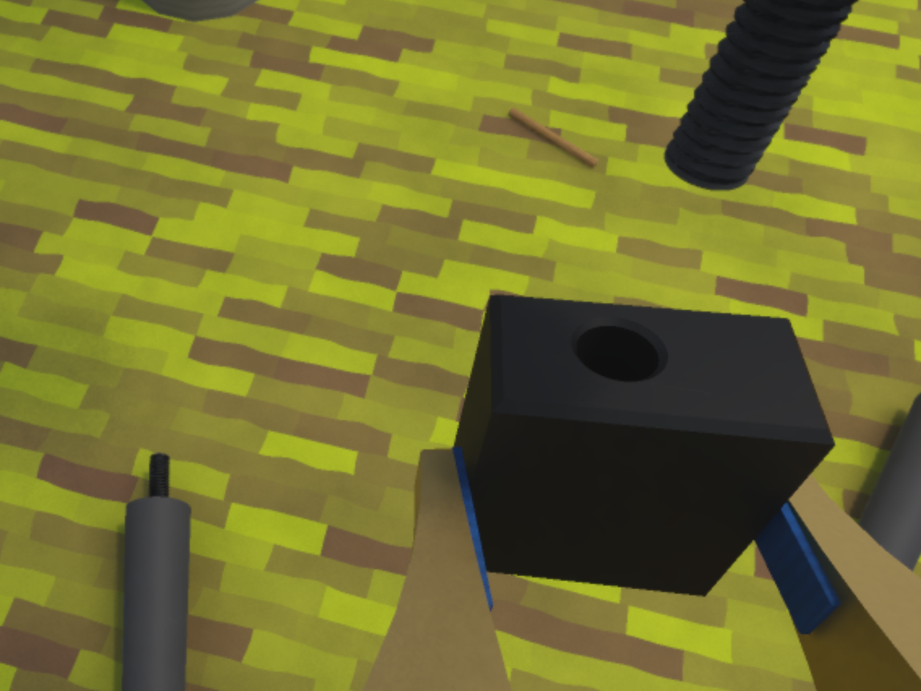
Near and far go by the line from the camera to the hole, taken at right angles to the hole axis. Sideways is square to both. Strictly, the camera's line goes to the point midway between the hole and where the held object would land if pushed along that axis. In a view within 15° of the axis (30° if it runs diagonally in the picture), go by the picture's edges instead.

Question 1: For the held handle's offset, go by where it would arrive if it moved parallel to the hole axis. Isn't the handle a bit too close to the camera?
Yes

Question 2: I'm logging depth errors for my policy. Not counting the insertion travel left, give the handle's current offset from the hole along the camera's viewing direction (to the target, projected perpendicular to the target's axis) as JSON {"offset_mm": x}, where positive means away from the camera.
{"offset_mm": -1.4}

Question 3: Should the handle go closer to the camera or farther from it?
Farther

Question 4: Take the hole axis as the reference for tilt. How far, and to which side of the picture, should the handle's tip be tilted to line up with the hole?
5° to the right
